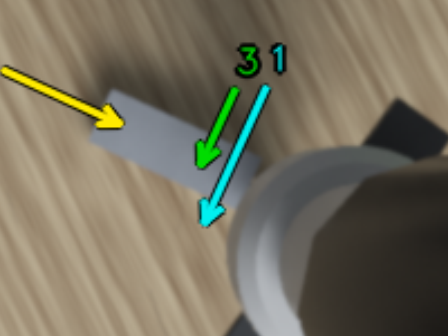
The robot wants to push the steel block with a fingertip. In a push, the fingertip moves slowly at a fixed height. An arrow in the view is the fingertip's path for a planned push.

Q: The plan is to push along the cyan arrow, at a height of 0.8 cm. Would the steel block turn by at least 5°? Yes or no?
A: Yes
